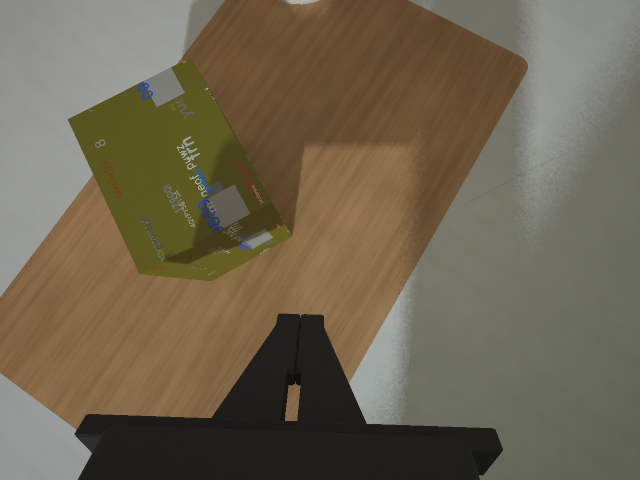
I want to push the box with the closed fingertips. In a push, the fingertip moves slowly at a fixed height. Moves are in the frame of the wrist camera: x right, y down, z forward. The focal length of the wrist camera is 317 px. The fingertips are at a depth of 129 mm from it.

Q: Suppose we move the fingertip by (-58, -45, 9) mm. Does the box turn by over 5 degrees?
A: Yes

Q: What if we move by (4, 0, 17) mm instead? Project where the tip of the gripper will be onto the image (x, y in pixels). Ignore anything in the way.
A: (312, 310)

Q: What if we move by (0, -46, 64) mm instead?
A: (307, 217)
